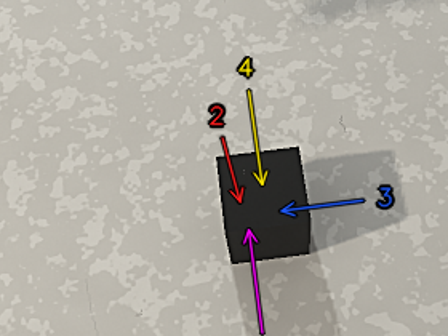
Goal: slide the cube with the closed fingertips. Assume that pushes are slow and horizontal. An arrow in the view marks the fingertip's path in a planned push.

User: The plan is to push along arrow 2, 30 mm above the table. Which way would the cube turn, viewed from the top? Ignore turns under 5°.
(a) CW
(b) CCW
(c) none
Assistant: b
